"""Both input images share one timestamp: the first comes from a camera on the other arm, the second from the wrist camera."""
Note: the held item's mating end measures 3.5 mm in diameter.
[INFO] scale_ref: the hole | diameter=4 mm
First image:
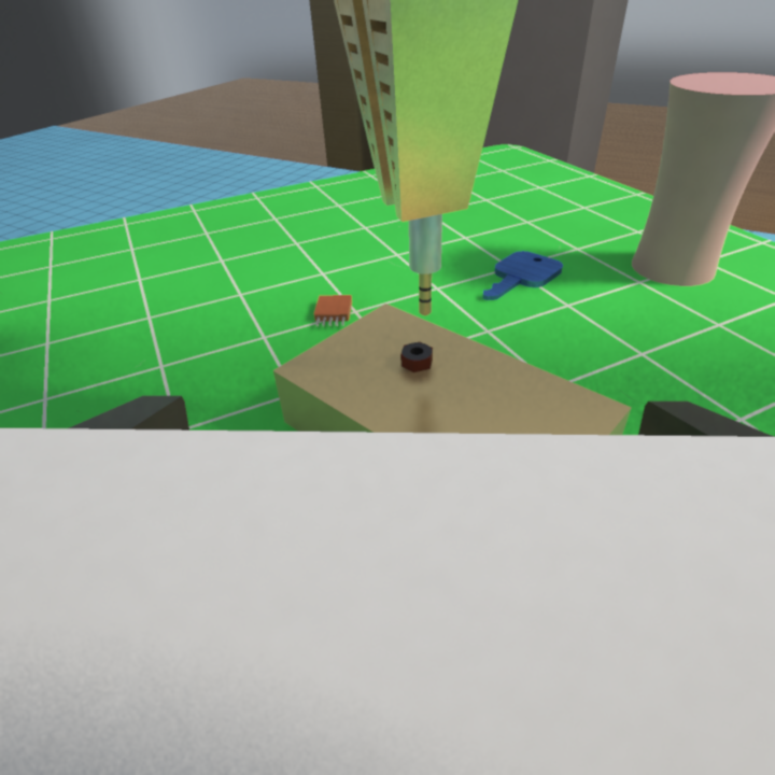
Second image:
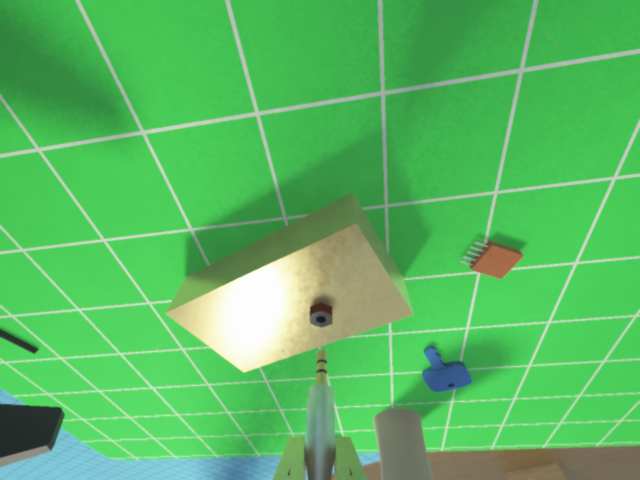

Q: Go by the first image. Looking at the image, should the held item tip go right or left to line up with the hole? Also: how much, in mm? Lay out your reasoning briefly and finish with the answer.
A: Tip at (425, 313), hole at (416, 351)
Gap along the axis ≈ 11.6 mm
Pushed straight in, it lands at (424, 348)
Its miss has a component of 8.1 px right
Scale that way ≈ 3.48 px/mm
Offset = 8.1 / 3.48 = 2.3 mm
So: left, 2.3 mm

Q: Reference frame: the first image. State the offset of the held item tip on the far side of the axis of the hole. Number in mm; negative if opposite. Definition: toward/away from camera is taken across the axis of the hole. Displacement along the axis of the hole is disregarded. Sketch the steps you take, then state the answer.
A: The first image: tip at (425, 313), hole at (416, 351)
The second image: tip at (322, 351), hole at (321, 319)
Let g be the gap along the axis, d the offset away from the first image's camera, and s the offset to the right in the first image
s ≈ 2.3 mm
In the first image it looks 10.4 mm out along the axis: 0.82 g + 0.58 d - 0.01 s = 10.4
In the second image it looks 0.7 mm across the axis (right is positive): 0.95 d - 0.32 s = 0.7
Solving: g = 11.6 mm, d = 1.5 mm
So: 1.5
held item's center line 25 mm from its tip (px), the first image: (425, 225)
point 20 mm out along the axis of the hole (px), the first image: (416, 289)
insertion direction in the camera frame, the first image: [0.04, 0.77, 0.63]
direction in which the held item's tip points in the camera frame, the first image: [0.04, 0.77, 0.63]
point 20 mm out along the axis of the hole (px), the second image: (319, 369)
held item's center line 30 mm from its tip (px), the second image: (320, 450)
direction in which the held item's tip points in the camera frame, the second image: [0.03, -0.59, 0.81]
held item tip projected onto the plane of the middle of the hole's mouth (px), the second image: (322, 324)
